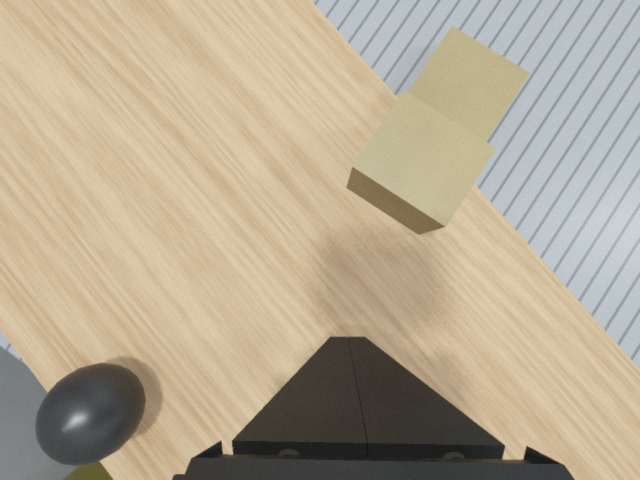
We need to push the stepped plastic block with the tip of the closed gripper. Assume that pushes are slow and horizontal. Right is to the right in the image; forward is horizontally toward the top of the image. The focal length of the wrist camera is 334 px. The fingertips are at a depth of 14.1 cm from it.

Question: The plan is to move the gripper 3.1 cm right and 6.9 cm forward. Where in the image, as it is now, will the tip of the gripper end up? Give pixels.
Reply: (417, 182)

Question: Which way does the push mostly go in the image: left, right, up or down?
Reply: up

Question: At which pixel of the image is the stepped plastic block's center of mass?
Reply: (427, 145)

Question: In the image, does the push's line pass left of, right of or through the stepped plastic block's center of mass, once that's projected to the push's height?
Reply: Through it

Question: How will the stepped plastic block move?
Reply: It slides along with almost no turn.

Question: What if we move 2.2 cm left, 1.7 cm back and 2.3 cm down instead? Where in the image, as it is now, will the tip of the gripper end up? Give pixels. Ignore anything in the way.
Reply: (299, 365)

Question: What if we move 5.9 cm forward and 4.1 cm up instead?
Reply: (355, 182)

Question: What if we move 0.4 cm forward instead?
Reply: (347, 331)

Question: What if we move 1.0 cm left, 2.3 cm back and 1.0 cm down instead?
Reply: (323, 389)

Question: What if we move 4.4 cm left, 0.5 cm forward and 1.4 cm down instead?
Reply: (250, 323)

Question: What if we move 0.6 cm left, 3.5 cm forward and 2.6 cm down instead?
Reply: (332, 260)

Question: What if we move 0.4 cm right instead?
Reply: (357, 342)
